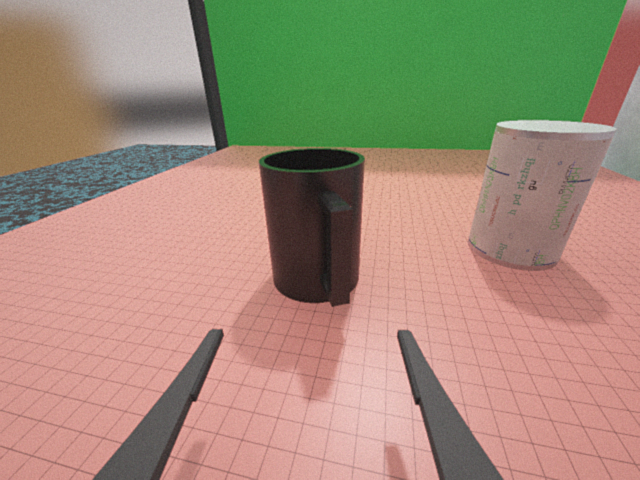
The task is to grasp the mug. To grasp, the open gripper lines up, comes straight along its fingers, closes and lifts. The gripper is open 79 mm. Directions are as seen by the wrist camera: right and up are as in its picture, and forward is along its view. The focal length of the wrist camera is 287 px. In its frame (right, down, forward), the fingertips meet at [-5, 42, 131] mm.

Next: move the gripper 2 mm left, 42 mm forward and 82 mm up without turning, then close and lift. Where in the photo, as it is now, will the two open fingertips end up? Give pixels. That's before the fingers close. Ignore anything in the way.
[244, 174] and [375, 172]

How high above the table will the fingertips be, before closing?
95 mm

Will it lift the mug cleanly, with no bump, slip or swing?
No.

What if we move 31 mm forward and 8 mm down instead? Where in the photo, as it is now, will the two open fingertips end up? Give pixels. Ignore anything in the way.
[241, 327] and [382, 328]

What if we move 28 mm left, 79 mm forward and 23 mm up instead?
[222, 266] and [329, 266]

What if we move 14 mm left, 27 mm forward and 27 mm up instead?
[215, 266] and [358, 266]

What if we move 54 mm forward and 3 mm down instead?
[251, 309] and [374, 309]

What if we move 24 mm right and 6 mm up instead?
[274, 319] and [449, 319]

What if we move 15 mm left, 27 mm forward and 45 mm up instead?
[213, 235] and [356, 233]

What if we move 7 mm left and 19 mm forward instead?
[221, 320] and [372, 320]
